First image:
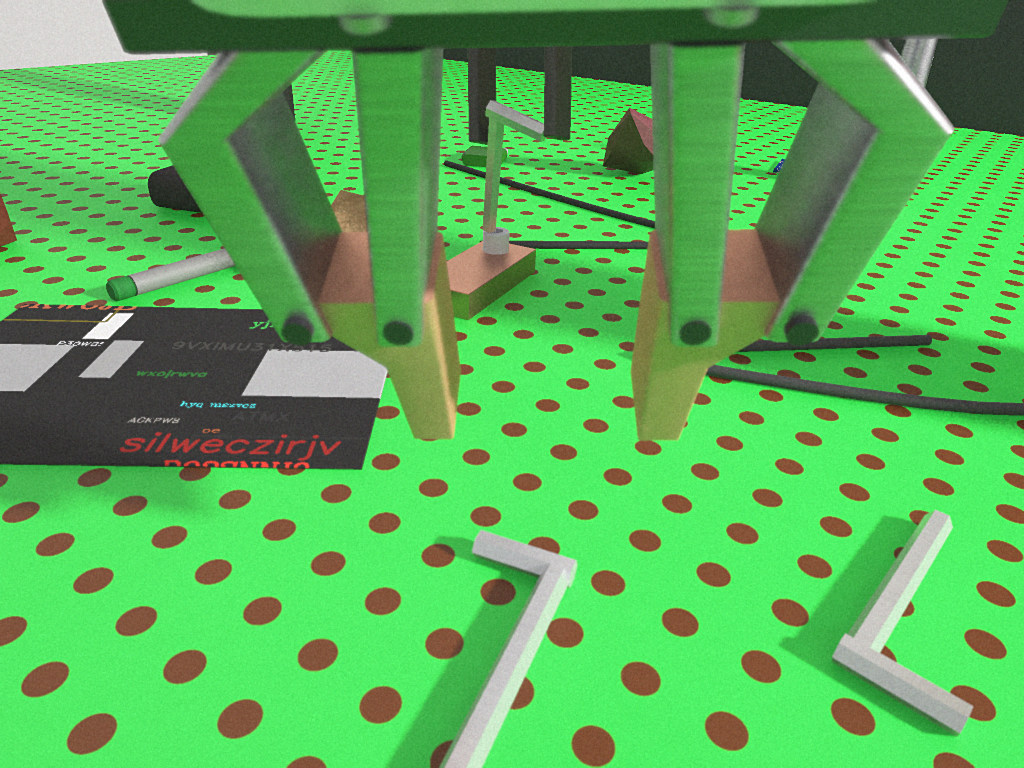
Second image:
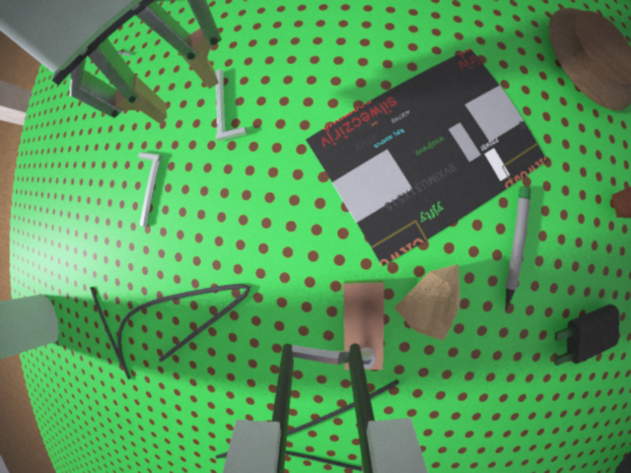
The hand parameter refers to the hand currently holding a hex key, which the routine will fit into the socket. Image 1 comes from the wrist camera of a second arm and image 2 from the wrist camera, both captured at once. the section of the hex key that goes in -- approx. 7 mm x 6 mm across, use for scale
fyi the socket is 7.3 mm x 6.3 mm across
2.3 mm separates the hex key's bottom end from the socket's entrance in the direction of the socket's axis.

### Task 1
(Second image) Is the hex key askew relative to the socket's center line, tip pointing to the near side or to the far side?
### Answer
Far side
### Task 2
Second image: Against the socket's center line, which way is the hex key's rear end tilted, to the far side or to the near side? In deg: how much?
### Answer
21 degrees to the near side
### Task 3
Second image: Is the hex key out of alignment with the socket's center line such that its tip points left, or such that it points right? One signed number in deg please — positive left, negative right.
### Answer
-15
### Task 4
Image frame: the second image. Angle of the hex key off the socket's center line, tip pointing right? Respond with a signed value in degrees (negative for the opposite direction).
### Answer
15
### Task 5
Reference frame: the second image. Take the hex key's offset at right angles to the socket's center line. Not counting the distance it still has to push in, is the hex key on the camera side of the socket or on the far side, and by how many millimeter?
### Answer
On the camera side, 5 mm.
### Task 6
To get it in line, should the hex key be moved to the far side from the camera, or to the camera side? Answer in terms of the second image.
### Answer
To the far side from the camera, 5 mm.
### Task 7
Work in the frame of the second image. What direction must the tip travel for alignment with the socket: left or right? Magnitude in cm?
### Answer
0.1 cm left
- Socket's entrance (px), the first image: [496, 230]
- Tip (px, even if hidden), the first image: [489, 228]
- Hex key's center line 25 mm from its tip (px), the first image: [492, 185]
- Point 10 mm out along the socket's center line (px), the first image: [496, 209]
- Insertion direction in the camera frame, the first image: [-0.04, 0.86, 0.51]
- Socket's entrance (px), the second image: [366, 360]
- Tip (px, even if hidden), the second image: [367, 355]
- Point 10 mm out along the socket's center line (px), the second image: [365, 366]
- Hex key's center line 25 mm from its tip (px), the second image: [356, 356]
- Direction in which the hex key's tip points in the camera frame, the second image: [0.42, 0.33, 0.85]
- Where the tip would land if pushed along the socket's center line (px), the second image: [367, 353]
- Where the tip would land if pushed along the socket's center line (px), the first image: [489, 233]
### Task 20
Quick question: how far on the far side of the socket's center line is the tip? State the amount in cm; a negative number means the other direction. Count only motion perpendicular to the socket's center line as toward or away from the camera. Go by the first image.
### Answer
-0.4
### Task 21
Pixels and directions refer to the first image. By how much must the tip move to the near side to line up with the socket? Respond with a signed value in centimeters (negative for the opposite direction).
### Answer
-0.4
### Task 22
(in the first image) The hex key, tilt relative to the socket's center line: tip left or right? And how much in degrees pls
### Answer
2 degrees left
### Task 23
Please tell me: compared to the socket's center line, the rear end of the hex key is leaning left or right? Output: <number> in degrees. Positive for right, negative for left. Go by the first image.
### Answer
2
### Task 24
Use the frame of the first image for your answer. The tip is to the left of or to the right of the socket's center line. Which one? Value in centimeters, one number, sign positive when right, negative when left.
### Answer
-0.3
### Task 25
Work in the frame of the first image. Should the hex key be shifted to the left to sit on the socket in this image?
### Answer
No
